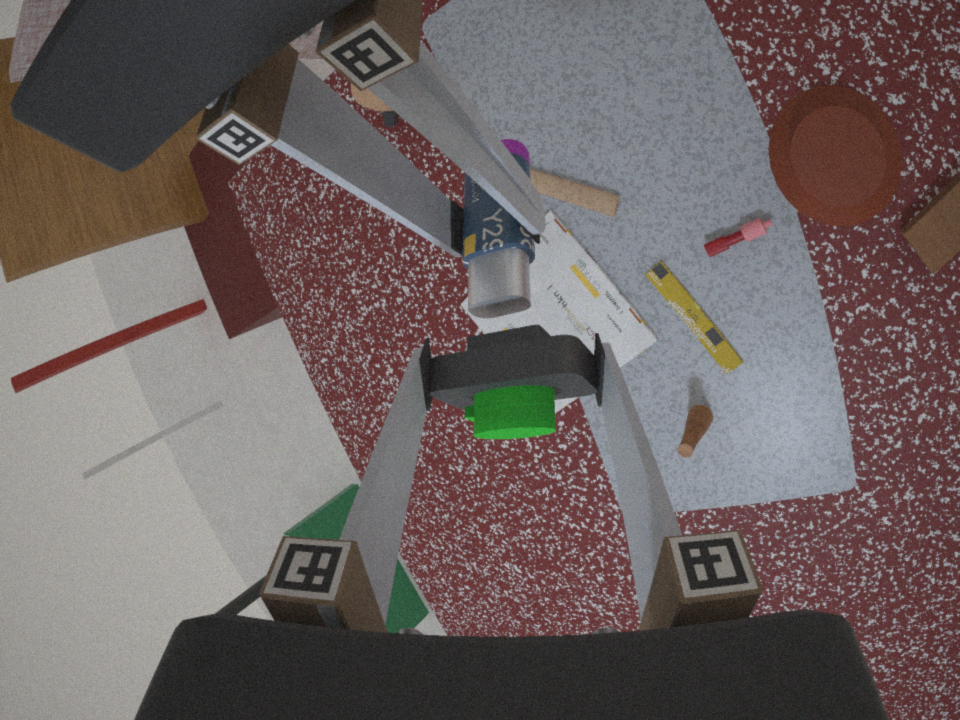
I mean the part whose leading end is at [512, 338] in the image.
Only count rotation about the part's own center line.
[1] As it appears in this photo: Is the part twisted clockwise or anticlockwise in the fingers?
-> anticlockwise
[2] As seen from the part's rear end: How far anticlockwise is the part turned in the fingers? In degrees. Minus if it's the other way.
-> 22
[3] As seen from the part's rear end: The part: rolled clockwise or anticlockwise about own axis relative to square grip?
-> anticlockwise
